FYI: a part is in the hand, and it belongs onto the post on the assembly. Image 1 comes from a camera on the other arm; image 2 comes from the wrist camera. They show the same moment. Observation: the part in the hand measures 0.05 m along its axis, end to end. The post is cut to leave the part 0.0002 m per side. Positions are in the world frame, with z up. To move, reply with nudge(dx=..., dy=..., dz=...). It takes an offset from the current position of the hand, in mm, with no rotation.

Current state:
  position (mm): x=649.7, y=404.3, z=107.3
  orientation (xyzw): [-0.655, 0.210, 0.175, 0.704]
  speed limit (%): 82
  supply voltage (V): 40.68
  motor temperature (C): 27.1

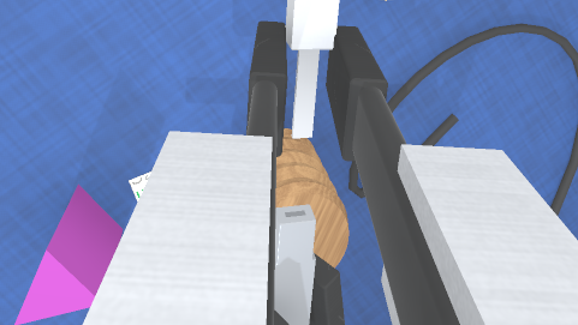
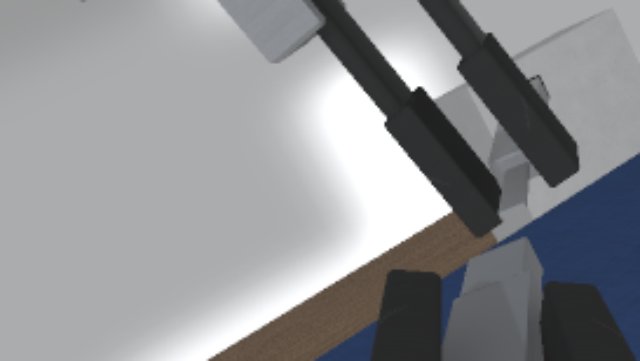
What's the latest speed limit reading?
82%

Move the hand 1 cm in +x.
nudge(dx=10.0, dy=0.0, dz=0.0)
